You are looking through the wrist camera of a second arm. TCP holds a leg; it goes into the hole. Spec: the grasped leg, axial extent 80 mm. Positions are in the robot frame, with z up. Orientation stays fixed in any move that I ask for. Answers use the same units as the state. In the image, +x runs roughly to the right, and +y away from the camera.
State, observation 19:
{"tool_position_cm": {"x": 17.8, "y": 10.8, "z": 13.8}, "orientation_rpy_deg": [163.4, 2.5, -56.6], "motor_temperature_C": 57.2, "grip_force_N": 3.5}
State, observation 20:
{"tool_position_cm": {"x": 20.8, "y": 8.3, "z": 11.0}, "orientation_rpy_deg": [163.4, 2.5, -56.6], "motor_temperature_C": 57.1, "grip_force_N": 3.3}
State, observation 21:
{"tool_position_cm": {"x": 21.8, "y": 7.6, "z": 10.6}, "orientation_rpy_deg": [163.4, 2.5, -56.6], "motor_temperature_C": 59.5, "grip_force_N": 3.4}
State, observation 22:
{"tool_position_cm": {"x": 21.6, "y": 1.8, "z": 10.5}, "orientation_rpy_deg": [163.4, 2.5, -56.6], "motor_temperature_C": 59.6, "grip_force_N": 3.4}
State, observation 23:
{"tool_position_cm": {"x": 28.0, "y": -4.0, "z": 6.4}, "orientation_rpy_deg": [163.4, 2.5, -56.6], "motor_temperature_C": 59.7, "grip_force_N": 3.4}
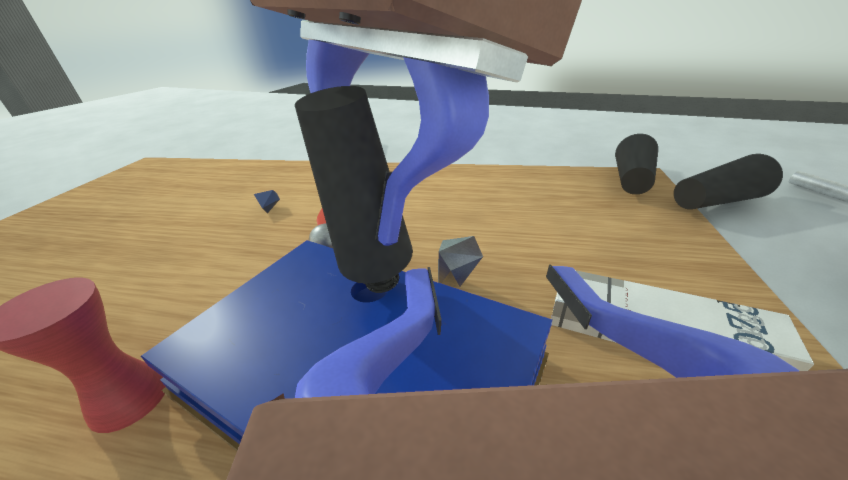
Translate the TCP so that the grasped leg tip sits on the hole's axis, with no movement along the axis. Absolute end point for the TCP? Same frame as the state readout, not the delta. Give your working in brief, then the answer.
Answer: Now at {"x": 28.0, "y": -4.0, "z": 6.4}
Move by {"x": -0.6, "y": -0.1, "z": 0.0}
x: 28.0 - 0.6 = 27.4
y: -4.0 - 0.1 = -4.1
z: 6.4 + 0.0 = 6.4
=> {"x": 27.4, "y": -4.1, "z": 6.4}
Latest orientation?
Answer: [163.4, 2.5, -56.6]
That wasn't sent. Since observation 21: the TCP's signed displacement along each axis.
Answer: {"x": 6.2, "y": -11.6, "z": -4.2}
